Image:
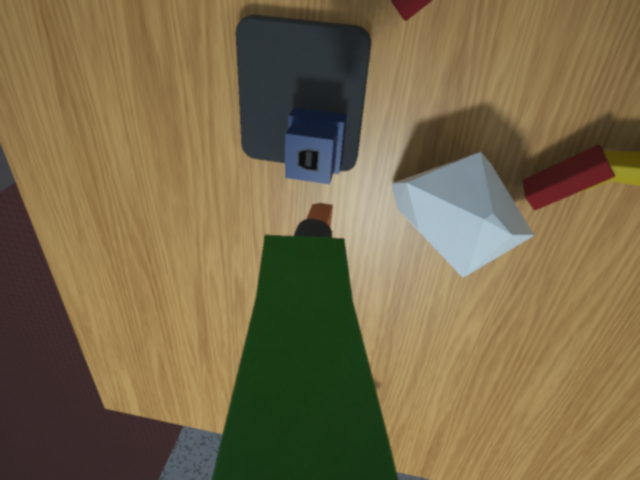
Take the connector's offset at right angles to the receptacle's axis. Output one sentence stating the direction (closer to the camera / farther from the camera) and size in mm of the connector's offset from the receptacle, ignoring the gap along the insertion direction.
The connector is 0.9 mm farther from the camera.

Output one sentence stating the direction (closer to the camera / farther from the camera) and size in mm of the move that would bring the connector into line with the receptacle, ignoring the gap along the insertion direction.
Move it 0.9 mm closer to the camera.

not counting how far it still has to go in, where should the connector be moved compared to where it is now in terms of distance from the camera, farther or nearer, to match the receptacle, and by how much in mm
nearer, 0.9 mm

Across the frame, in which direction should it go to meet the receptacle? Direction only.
left

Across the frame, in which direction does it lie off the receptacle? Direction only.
right
